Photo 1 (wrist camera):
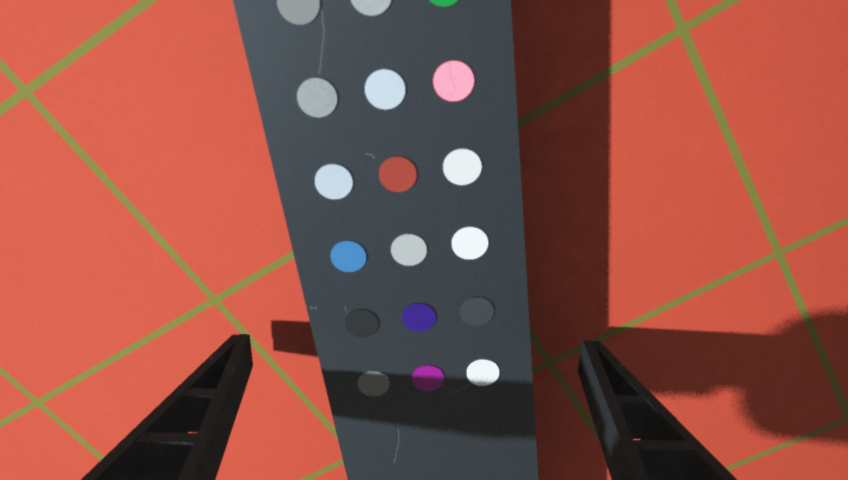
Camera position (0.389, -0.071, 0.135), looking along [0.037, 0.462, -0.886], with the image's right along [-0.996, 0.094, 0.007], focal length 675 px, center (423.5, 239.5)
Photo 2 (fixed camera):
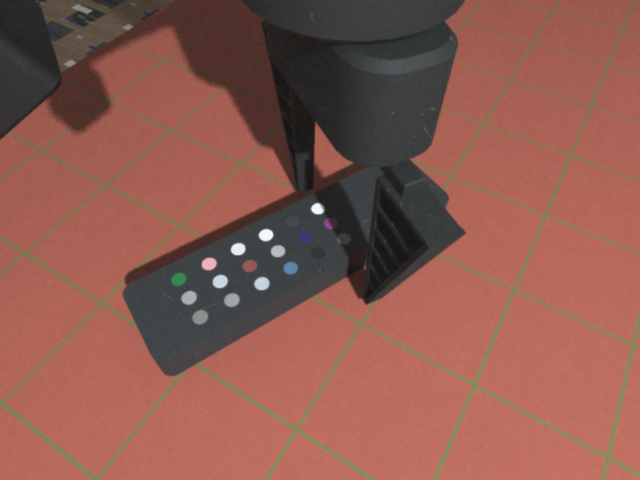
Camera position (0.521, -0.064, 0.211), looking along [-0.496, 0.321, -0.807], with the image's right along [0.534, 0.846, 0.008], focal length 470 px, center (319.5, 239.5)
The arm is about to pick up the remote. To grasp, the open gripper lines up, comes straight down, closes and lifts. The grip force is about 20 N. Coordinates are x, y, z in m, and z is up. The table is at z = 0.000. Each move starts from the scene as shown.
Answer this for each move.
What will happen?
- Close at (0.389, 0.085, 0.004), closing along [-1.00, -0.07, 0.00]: It's held firmly, and lifts cleanly.
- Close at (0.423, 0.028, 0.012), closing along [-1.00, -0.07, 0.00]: A finger hits the remote on the way in.
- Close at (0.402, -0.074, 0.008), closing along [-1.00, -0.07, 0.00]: It's held firmly, and lifts cleanly.
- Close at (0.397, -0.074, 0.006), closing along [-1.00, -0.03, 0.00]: It's held firmly, and lifts cleanly.
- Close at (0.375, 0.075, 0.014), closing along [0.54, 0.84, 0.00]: It slips out as the fingers close.
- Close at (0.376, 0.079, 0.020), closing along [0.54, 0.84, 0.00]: The fingers miss it, and close on air.
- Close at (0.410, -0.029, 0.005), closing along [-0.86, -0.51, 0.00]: A finger hits the remote on the way in.
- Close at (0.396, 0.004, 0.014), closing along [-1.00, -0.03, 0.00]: It's held firmly, and lifts cleanly.
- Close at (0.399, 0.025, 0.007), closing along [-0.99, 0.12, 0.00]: It's held firmly, and lifts cleanly.
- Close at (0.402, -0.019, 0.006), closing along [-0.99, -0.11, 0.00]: It's held firmly, and lifts cleanly.
